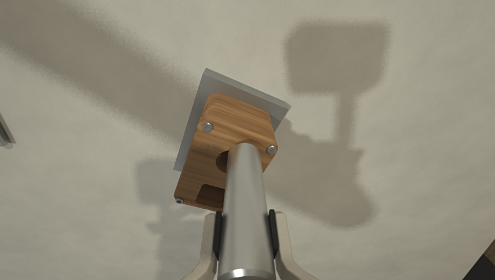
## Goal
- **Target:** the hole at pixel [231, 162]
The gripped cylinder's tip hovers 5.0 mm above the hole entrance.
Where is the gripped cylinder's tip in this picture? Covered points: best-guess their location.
(244, 154)
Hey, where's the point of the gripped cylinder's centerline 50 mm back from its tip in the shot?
(245, 235)
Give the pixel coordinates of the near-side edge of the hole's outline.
(231, 150)
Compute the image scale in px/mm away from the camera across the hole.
1.1
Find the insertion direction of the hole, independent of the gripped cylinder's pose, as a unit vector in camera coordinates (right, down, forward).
[-0.03, -0.57, 0.82]
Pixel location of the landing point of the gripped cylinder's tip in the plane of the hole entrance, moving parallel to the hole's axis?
(243, 149)
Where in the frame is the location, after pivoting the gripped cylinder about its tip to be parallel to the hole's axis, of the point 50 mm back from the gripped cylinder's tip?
(245, 235)
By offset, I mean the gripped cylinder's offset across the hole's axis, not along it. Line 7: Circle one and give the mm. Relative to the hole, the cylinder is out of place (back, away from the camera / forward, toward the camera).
Forward, toward the camera, 11.0 mm
